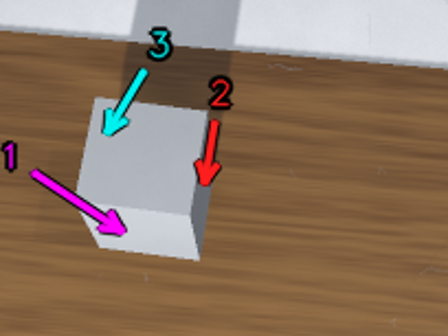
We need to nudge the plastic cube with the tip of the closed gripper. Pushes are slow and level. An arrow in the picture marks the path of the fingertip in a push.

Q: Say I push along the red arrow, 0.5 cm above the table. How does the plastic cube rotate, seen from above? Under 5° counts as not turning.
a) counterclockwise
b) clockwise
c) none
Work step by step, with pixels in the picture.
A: The push goes from (214, 122) to (204, 181).
In the picture, it goes mostly down.
The center of mass is at (150, 183). Projected to the push's height, it's at (156, 202).
The push's line passes right of the center of mass.
Pushing down, right of the center of mass, turns it clockwise.
Answer: b
